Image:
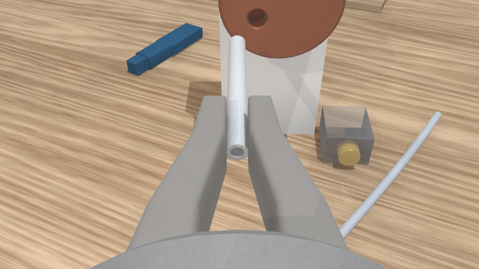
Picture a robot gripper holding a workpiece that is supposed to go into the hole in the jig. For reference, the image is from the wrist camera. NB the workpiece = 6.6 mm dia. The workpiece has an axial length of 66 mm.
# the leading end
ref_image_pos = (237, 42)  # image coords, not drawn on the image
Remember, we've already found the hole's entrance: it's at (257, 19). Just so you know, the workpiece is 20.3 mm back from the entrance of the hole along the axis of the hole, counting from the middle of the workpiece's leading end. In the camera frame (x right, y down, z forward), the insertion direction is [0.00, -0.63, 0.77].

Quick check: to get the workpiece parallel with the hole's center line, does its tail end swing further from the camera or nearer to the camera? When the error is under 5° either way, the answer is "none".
none
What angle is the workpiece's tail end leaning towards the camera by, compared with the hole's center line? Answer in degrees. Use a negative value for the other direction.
-1
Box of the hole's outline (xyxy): [247, 9, 267, 28]
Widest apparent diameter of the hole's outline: 20 px
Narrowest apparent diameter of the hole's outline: 18 px
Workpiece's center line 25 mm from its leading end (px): (237, 76)
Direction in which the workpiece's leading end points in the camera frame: [-0.01, -0.65, 0.76]
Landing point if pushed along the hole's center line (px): (237, 21)
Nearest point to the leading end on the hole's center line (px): (259, 40)
